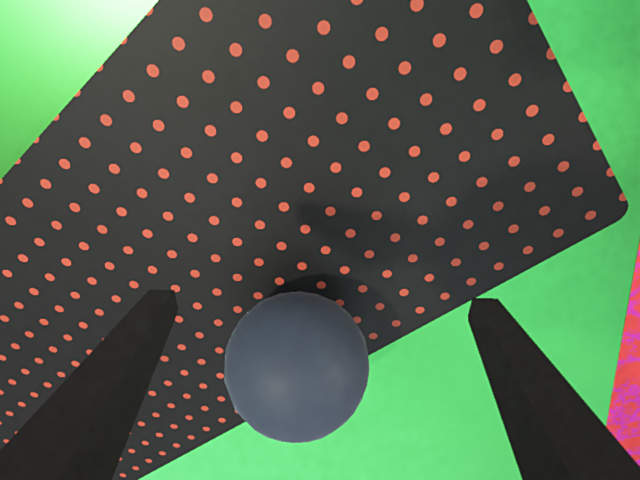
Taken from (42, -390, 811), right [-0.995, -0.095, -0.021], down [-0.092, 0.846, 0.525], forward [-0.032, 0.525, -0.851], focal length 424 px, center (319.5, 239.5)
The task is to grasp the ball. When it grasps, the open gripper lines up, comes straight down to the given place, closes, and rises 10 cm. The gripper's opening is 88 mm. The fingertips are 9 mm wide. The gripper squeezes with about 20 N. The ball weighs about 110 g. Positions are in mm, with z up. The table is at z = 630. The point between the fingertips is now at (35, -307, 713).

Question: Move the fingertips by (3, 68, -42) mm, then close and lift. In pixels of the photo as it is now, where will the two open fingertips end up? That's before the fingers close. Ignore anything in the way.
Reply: (209, 353) and (397, 358)

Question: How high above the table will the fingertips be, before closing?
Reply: 41 mm

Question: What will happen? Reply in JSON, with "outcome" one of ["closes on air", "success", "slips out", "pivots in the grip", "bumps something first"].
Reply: {"outcome": "success"}
